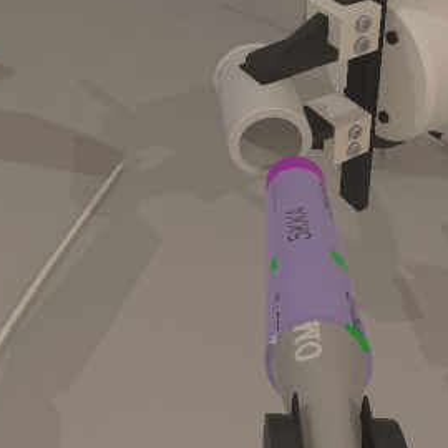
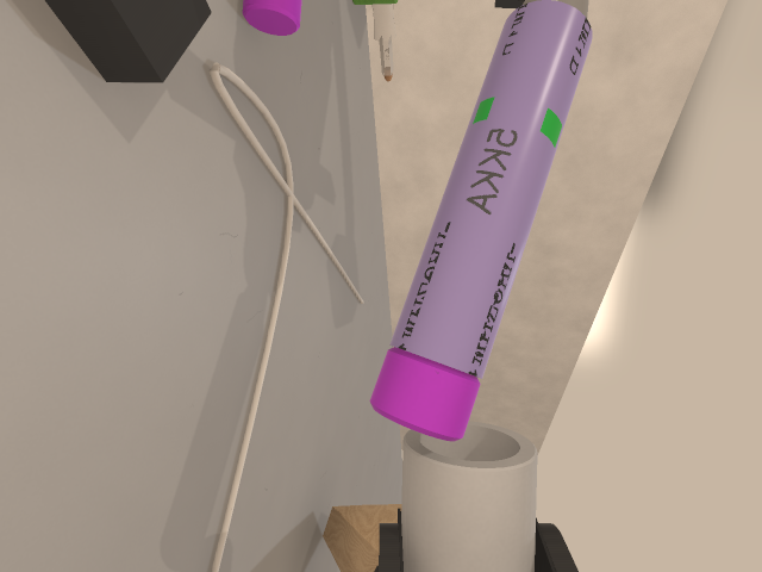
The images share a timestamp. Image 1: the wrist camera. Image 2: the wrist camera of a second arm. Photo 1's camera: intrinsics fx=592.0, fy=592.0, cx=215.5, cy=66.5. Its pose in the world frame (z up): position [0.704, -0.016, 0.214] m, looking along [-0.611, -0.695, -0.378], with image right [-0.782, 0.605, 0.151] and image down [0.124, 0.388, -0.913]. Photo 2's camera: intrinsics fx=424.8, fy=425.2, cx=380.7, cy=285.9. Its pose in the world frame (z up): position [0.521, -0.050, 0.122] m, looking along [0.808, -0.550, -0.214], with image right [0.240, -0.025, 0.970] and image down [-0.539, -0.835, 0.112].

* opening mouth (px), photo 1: (270, 144)
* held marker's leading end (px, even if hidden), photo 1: (295, 183)
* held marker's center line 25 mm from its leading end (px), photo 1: (299, 216)
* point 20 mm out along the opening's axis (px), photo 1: (281, 185)
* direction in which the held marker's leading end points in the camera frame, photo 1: [0.08, -0.17, 0.98]
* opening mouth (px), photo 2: (468, 440)
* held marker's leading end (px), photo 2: (414, 423)
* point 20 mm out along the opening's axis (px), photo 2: (470, 344)
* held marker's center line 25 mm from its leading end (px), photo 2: (455, 300)
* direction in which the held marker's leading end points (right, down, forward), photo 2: [-0.34, 0.93, -0.13]
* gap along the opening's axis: 5.7 mm
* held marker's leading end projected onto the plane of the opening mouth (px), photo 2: (413, 452)
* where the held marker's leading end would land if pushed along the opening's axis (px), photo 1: (291, 172)

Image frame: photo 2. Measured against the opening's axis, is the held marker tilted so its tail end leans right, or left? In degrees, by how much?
17° right

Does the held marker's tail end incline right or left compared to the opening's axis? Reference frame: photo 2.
right

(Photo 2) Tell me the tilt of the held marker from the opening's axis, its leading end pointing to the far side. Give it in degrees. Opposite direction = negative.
-11

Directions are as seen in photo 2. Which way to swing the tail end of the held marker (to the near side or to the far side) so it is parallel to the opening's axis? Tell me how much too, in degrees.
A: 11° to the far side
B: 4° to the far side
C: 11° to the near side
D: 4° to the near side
C

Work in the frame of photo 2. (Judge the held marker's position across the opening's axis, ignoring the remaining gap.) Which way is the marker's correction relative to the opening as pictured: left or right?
Right

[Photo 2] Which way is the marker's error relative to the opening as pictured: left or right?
Left

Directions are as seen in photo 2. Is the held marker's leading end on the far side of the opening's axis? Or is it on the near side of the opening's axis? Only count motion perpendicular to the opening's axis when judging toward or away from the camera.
near side

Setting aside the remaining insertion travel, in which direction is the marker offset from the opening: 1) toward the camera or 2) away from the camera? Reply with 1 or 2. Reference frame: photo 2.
1
